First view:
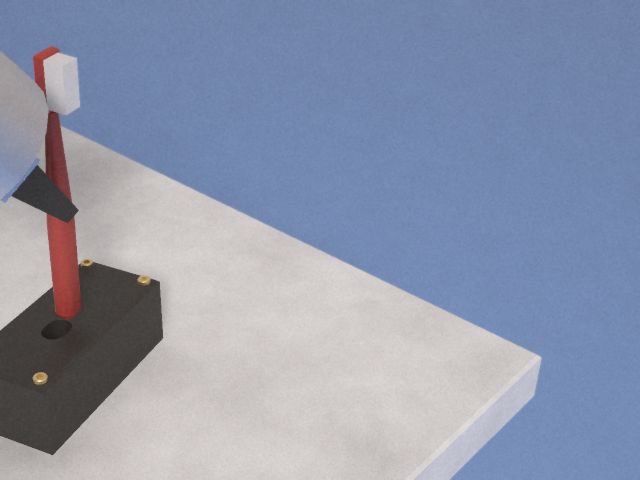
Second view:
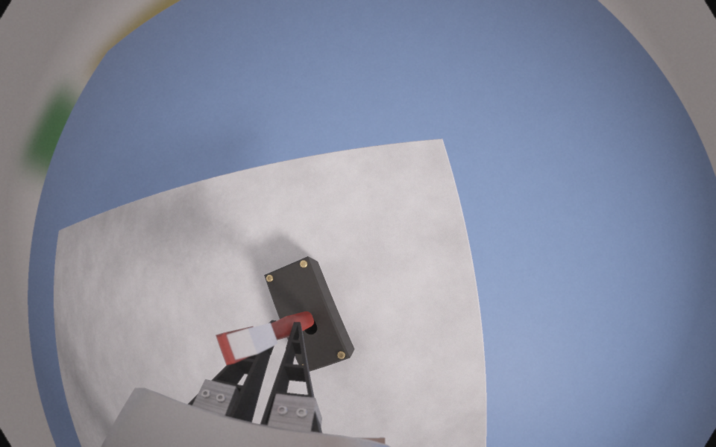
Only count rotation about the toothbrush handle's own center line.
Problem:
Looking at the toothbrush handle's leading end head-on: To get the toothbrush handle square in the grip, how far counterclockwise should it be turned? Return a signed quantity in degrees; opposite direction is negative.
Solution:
+21
